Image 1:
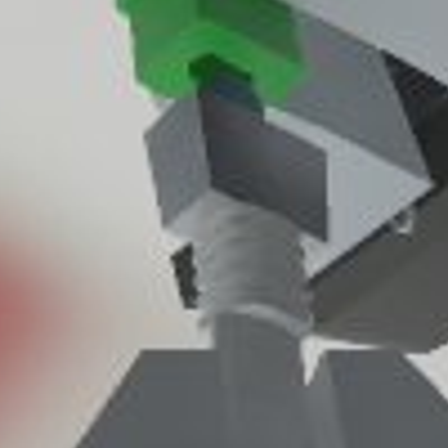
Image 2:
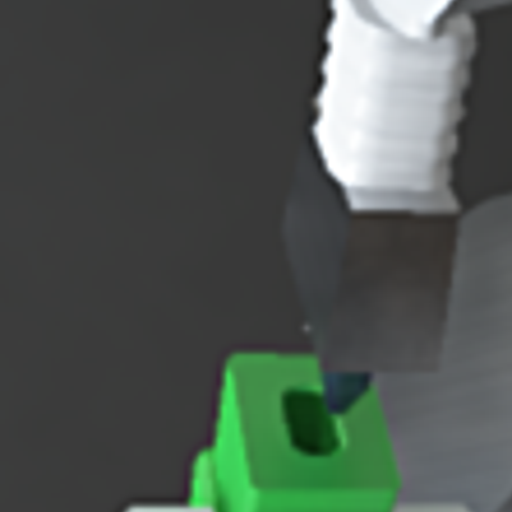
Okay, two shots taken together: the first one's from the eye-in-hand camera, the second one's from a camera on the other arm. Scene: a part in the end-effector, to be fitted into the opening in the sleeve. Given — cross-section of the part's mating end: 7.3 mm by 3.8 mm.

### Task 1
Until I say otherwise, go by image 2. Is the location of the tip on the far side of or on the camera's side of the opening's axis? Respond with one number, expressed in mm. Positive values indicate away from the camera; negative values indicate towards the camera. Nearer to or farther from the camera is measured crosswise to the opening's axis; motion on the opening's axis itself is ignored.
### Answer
+1

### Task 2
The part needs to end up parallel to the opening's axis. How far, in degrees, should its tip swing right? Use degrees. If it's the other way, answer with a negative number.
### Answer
-1

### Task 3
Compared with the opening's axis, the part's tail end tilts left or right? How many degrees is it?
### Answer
left, 1 degree

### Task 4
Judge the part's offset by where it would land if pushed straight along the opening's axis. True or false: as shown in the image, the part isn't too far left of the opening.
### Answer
True

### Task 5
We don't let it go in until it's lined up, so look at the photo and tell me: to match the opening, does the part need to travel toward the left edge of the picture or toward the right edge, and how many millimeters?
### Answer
Toward the left edge, 2 mm
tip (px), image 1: (227, 71)
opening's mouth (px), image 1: (221, 75)
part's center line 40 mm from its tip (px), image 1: (261, 386)
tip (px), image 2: (335, 402)
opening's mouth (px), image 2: (312, 419)
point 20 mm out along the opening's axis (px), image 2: (352, 213)
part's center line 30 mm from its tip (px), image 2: (397, 61)
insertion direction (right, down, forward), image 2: [0.00, 0.70, 0.71]
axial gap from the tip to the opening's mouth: 1 mm
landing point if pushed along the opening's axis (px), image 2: (333, 413)
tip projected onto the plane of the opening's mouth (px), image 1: (226, 63)
